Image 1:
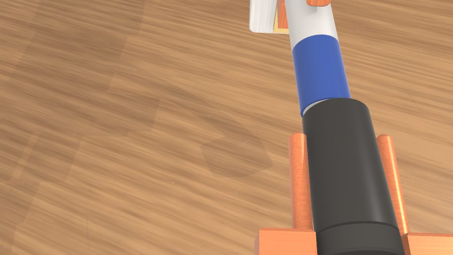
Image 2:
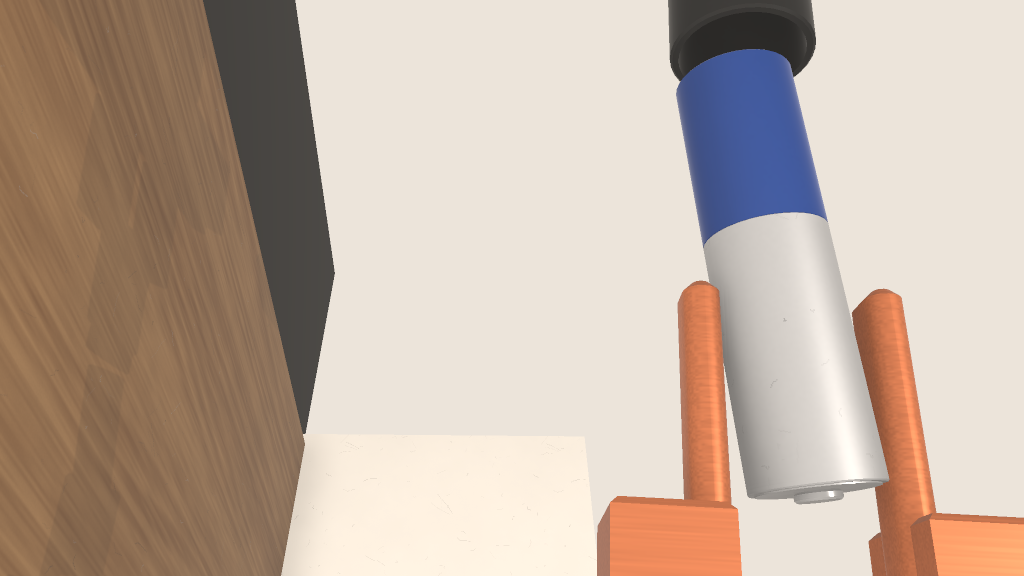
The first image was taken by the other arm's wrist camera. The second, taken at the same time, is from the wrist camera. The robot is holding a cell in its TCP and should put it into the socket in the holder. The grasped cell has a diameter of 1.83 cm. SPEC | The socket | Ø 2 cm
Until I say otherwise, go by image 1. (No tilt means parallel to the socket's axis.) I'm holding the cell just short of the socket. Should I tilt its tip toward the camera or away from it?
Toward the camera.
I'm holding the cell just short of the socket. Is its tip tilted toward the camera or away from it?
Away from the camera.
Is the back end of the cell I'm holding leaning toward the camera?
Yes.
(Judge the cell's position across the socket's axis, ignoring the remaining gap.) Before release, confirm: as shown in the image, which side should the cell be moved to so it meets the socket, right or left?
Right
